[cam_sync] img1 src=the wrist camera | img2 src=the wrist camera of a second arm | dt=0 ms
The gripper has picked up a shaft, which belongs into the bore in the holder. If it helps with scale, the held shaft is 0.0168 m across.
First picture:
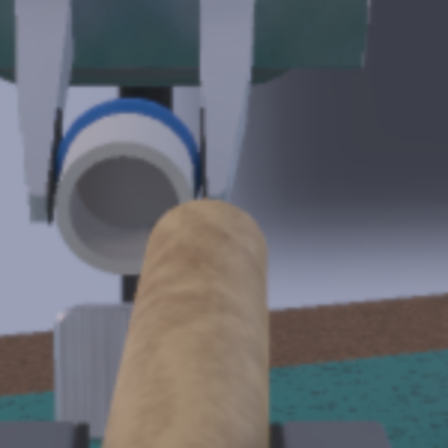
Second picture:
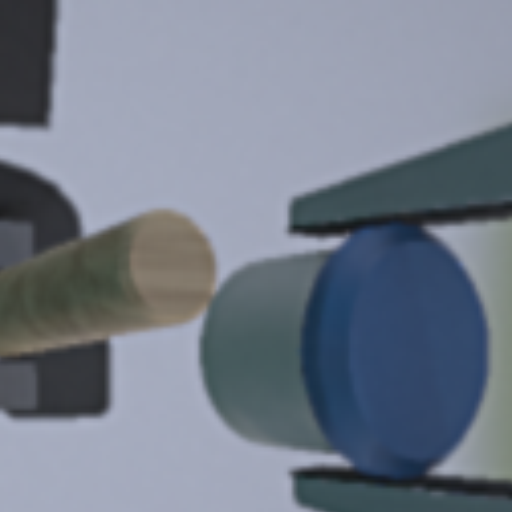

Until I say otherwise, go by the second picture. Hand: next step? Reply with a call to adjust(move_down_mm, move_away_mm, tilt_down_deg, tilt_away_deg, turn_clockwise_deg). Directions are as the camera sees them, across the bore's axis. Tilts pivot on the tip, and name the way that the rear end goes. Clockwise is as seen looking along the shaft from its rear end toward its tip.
adjust(12.2, -2.5, -3, 1, 0)
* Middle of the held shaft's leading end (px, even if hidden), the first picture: [207, 254]
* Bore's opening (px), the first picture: [124, 209]
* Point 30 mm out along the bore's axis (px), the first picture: [116, 277]
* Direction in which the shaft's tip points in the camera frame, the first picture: [0.05, -0.39, 0.92]
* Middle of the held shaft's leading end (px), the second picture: [174, 265]
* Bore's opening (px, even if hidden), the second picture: [275, 352]
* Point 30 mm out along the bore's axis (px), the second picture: [147, 354]
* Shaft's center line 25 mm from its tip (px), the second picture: [93, 288]
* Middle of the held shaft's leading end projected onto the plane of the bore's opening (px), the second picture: [281, 246]
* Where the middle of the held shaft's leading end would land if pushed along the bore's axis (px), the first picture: [204, 201]
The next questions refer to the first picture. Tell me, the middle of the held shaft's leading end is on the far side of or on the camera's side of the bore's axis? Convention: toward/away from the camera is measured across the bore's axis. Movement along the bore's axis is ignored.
Camera's side
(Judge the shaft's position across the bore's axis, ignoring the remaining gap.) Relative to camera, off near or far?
Near
